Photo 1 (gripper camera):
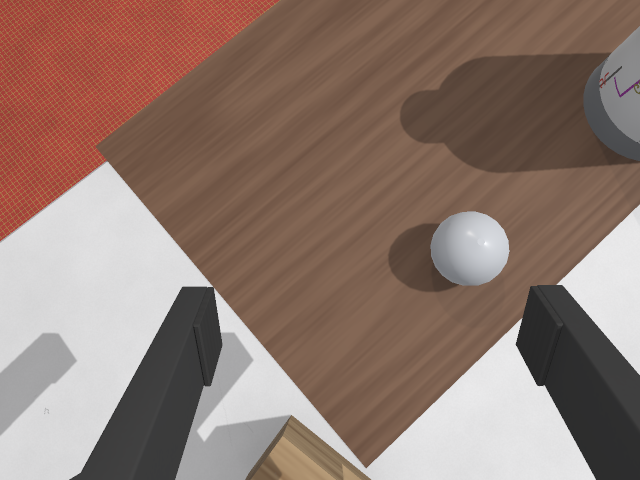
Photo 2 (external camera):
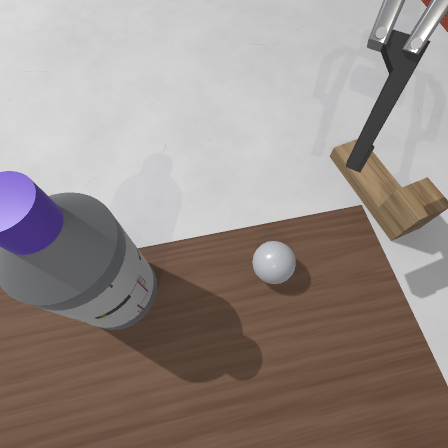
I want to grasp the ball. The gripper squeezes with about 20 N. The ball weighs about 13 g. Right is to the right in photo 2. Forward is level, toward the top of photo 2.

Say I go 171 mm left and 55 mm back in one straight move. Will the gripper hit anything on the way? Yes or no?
Yes
